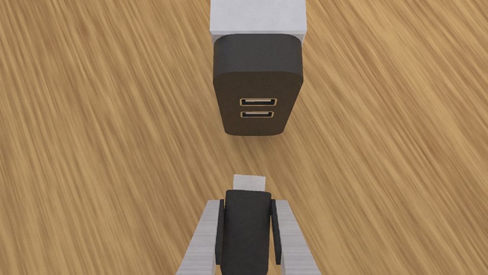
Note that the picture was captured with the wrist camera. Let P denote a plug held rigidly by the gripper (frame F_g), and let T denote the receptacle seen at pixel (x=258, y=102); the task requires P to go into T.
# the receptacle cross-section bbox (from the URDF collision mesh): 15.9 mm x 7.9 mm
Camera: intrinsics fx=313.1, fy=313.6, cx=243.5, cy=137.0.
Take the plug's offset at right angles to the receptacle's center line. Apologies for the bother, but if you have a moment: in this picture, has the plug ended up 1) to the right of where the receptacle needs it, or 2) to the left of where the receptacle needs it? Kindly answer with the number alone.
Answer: 2

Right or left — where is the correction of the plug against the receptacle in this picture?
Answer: Right

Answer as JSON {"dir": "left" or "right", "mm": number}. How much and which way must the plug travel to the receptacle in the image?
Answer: {"dir": "right", "mm": 4.4}

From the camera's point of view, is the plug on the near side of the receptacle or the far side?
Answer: The far side.

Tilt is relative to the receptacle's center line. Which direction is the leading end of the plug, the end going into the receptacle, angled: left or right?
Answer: right

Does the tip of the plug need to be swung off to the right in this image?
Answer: No.
